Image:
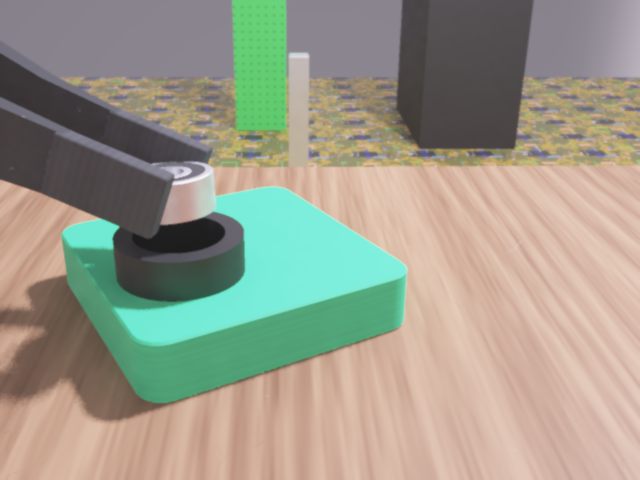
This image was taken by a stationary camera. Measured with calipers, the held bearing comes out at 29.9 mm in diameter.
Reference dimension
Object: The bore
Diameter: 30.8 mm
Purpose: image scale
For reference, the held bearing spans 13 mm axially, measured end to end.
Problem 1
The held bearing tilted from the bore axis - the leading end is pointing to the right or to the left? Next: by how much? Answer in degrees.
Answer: 2° right

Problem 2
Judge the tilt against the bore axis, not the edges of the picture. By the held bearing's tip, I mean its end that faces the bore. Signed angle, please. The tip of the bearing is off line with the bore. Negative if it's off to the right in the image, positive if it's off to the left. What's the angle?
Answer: -2°

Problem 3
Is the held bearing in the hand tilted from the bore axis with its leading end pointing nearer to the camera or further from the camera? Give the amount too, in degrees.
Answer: 5° nearer

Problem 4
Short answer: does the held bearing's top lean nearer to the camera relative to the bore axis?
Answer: No

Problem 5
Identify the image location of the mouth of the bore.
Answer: (179, 233)

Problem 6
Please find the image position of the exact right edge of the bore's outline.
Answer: (225, 230)

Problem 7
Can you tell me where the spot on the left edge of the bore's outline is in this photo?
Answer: (131, 236)

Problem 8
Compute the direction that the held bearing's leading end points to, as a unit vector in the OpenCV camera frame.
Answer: [0.05, 0.94, 0.33]

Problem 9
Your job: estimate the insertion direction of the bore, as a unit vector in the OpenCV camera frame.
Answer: [-0.01, 0.91, 0.41]

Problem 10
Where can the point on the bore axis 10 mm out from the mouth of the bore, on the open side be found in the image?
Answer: (177, 205)

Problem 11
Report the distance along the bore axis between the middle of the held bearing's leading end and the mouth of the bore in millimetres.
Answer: 8 mm

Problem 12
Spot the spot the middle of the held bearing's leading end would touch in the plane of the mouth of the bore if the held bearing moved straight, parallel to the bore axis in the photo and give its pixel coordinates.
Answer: (172, 232)

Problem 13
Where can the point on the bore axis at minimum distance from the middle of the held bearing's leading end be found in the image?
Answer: (177, 211)
